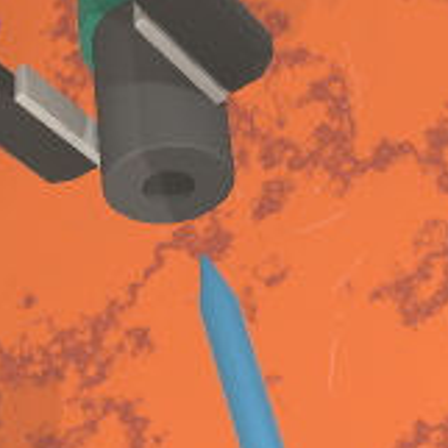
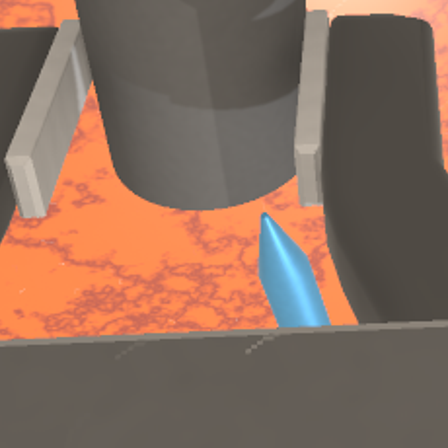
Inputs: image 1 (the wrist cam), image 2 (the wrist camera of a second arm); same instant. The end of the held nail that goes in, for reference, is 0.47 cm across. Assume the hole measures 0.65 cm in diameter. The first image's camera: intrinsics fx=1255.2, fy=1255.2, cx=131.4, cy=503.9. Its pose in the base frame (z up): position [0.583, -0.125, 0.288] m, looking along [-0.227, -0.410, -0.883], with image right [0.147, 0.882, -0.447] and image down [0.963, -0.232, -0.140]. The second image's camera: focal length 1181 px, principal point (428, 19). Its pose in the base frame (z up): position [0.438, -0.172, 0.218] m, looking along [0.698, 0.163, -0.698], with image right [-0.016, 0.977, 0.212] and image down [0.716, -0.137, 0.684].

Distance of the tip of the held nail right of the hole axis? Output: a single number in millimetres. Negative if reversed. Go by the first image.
3.3
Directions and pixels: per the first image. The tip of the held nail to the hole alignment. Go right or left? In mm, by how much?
Left, 3.3 mm
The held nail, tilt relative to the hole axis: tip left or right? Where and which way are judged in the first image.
Left
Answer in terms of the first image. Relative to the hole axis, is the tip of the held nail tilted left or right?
Left
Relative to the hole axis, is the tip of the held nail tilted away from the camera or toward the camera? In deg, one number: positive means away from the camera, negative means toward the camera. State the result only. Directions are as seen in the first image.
1.1
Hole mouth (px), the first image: (168, 187)
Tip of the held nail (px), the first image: (203, 255)
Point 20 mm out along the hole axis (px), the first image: (183, 330)
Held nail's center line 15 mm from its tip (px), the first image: (236, 362)
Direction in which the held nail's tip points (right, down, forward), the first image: [-0.22, -0.89, 0.39]
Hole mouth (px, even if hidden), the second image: (216, 142)
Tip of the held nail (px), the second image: (264, 215)
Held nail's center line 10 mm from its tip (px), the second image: (291, 287)
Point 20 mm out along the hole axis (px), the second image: (243, 311)
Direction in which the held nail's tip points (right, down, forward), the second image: [-0.16, -0.76, -0.62]
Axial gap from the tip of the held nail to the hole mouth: 10.1 mm
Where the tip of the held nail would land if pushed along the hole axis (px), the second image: (251, 125)
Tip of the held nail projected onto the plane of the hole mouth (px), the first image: (196, 184)
